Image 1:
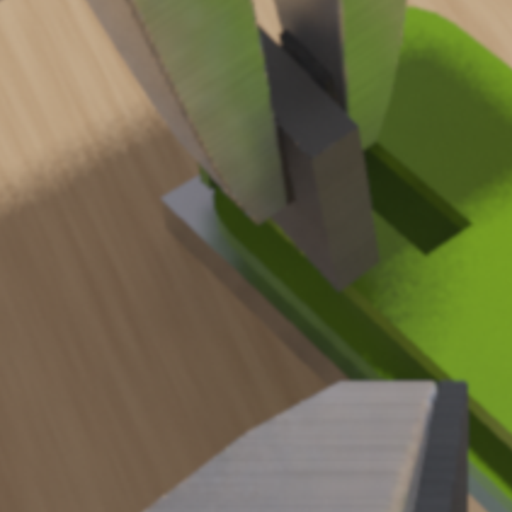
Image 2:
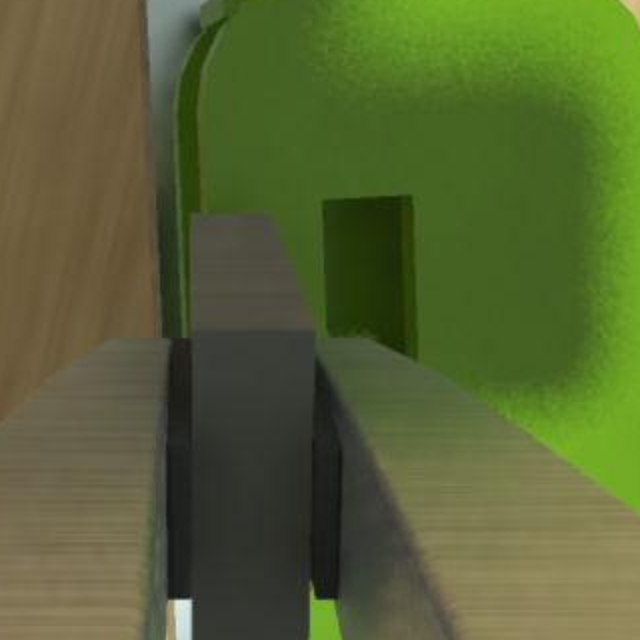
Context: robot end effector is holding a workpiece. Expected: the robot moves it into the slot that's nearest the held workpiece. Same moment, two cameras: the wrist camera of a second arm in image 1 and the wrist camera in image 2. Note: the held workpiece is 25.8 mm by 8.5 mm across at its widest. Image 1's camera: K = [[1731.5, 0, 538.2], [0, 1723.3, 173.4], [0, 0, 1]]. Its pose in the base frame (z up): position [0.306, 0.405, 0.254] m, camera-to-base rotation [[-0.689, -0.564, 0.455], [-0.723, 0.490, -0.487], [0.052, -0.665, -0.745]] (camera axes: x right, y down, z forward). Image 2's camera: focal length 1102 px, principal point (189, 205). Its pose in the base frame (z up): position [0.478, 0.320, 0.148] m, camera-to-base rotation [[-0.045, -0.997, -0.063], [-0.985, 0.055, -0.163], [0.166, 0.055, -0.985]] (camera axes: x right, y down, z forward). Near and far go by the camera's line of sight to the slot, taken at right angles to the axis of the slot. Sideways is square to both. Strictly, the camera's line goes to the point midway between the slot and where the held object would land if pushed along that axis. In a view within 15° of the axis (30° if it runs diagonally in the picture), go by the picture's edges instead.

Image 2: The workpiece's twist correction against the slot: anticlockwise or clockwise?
The twist correction is anticlockwise.
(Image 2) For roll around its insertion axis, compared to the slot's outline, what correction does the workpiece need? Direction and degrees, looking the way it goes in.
Counterclockwise 2.0°
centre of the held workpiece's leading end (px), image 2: (229, 331)
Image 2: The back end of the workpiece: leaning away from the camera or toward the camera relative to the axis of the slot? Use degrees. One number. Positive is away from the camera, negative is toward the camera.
-4.4
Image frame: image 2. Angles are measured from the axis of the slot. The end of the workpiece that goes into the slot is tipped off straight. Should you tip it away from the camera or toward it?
toward
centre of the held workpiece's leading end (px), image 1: (310, 224)
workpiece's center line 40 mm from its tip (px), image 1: (281, 93)
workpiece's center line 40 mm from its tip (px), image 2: (249, 493)
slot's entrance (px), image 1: (395, 192)
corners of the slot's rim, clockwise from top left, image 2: (321, 199), (413, 194), (420, 437), (330, 445)
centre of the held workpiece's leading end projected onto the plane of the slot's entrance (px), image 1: (312, 241)
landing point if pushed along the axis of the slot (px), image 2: (221, 324)
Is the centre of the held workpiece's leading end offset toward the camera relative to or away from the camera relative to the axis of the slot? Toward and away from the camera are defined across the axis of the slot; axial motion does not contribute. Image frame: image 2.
toward
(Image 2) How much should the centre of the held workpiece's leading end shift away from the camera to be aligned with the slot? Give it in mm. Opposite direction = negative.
14.9
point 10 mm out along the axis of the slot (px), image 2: (403, 335)
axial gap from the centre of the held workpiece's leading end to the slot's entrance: 4.6 mm
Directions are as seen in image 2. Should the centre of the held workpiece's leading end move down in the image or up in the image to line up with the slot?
up
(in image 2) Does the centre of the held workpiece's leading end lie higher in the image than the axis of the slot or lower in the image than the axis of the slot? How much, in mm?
lower, 9.2 mm
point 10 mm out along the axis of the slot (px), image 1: (394, 153)
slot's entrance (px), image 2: (372, 320)
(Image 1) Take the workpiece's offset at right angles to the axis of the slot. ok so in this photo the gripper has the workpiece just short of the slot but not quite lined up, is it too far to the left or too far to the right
too far to the left
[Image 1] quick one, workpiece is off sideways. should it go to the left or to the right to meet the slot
to the right
